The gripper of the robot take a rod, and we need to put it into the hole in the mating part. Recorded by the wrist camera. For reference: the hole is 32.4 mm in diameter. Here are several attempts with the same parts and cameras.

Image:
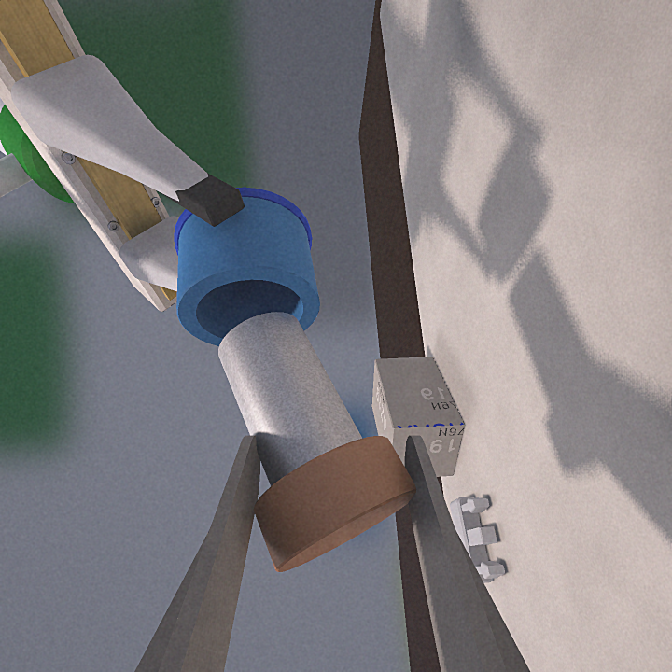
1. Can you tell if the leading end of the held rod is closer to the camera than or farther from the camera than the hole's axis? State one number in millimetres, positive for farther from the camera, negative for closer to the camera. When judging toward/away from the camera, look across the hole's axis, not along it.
5
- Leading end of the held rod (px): (260, 341)

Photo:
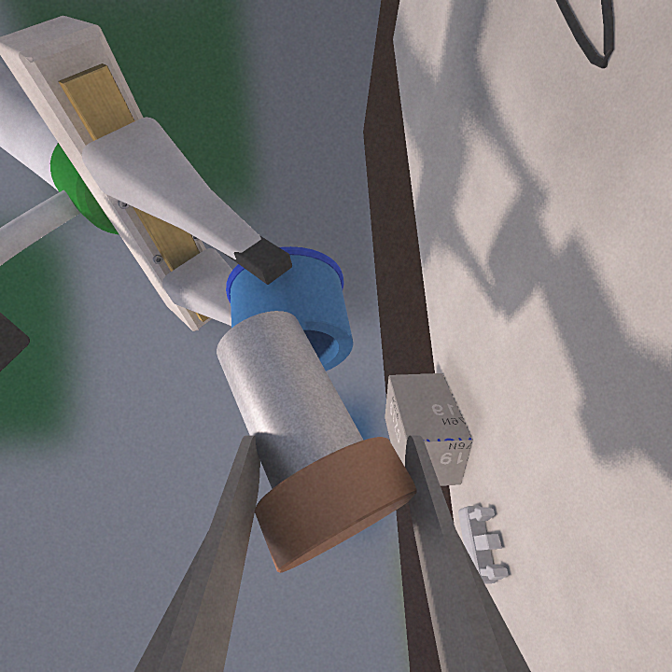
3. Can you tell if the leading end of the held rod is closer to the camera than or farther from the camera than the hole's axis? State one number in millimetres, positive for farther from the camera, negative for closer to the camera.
-20
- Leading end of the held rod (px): (259, 339)

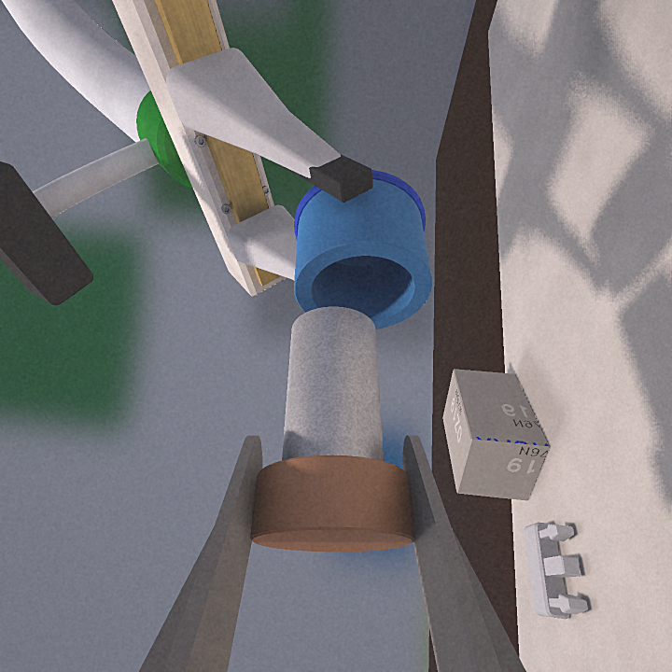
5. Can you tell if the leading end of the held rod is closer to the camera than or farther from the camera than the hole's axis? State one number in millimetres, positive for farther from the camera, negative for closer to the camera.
8
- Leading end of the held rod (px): (333, 332)

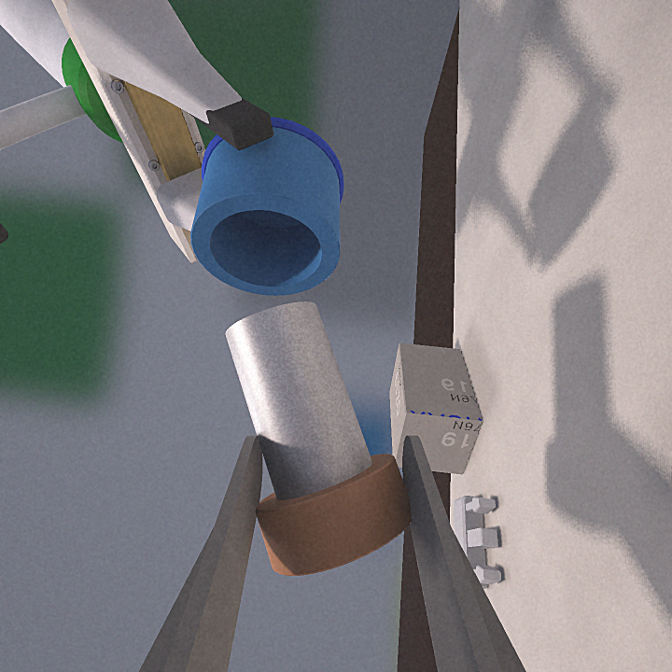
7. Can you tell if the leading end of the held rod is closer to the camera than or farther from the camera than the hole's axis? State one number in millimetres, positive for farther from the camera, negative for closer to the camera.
6
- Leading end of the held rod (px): (272, 321)

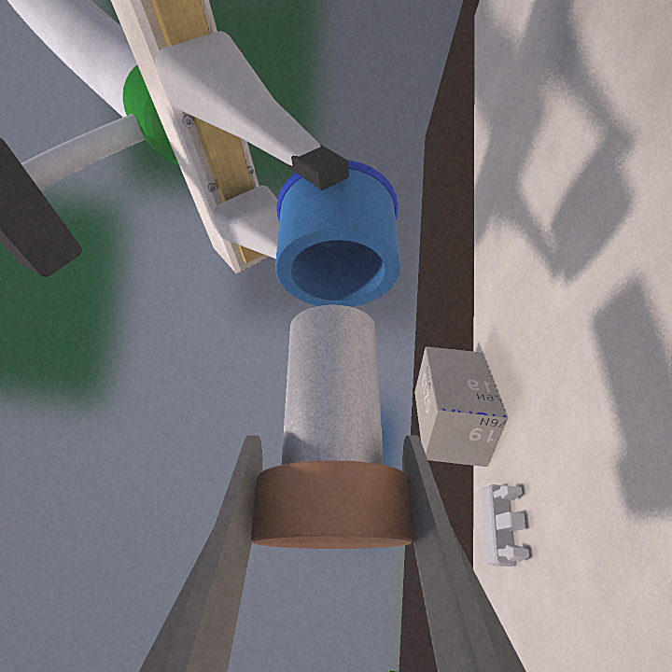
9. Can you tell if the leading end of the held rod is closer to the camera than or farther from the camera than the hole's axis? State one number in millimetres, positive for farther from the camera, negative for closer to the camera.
-1
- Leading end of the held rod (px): (332, 329)
